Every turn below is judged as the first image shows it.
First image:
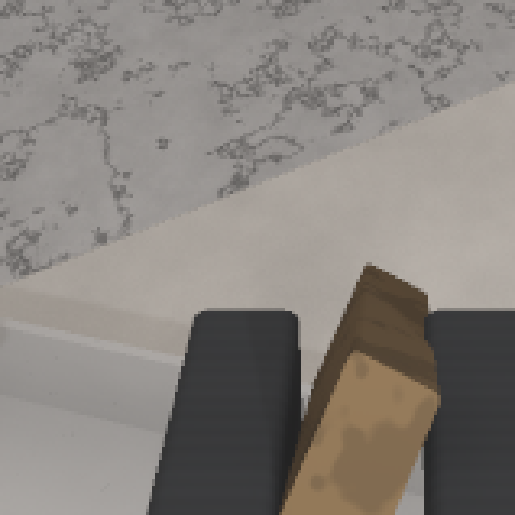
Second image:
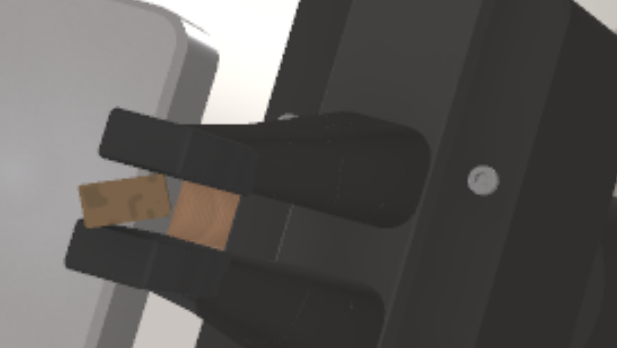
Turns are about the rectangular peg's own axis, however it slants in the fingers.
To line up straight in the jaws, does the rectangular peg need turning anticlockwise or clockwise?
anticlockwise
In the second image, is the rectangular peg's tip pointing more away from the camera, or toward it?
toward
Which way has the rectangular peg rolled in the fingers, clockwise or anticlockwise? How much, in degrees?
25 degrees clockwise
